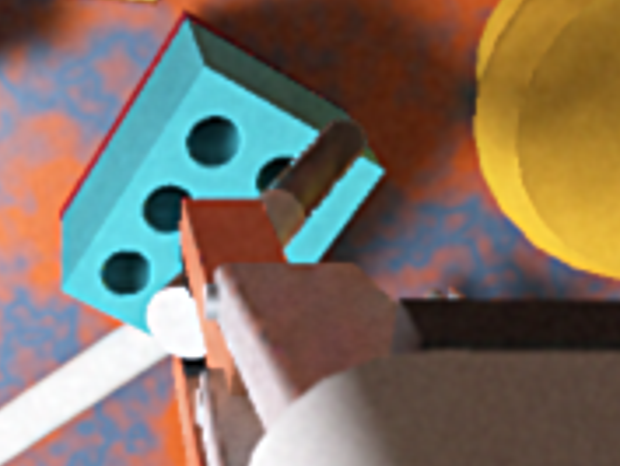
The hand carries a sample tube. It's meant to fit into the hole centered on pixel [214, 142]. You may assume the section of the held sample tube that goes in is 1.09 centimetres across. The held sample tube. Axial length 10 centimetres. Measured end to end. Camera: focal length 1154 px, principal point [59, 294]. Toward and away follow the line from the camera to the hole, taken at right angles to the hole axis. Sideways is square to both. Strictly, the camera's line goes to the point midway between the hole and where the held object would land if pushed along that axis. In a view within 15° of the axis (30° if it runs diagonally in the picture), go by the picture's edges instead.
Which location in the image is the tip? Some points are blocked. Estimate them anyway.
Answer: [346, 137]
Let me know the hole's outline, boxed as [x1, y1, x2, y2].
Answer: [188, 116, 241, 167]
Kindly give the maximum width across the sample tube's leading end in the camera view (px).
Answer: 41 px
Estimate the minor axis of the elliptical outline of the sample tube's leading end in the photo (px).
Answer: 38 px
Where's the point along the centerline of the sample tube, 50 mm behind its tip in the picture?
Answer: [277, 215]
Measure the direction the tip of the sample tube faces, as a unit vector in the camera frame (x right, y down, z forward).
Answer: [0.47, -0.42, 0.77]
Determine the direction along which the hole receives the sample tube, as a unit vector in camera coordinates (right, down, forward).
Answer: [0.00, -0.46, 0.89]
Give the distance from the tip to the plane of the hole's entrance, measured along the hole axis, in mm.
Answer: 14.4 mm
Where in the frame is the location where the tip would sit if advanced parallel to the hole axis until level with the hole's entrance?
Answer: [333, 118]
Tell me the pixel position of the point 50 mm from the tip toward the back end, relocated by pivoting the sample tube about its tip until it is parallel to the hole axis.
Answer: [400, 221]
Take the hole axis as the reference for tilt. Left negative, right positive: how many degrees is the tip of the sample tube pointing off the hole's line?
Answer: 25°
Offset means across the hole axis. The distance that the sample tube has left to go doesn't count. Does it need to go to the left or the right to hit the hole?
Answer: left
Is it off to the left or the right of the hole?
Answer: right
